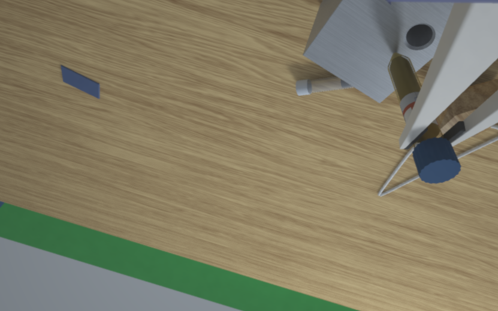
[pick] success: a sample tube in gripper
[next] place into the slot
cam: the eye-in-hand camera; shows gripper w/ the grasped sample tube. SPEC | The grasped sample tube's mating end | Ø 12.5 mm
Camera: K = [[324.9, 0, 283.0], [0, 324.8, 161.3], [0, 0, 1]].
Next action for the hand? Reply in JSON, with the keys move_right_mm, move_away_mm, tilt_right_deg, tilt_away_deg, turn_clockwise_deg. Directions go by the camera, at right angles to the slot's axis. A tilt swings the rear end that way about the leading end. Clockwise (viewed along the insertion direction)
{"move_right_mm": 12.2, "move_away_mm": -9.0, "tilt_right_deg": -13, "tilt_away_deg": 0, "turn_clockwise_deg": 0}
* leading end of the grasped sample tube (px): (395, 54)
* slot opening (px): (419, 37)
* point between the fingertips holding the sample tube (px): (421, 145)
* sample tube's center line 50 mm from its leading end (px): (417, 113)
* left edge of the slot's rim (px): (406, 38)
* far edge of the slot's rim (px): (418, 48)
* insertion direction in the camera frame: [0.24, -0.77, 0.59]
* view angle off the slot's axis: 31.3°
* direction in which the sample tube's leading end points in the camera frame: [0.01, -0.76, 0.65]
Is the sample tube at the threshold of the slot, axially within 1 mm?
yes
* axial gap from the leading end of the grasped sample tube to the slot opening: 1 mm
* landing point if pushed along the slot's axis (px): (395, 53)
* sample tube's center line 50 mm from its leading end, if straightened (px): (391, 115)
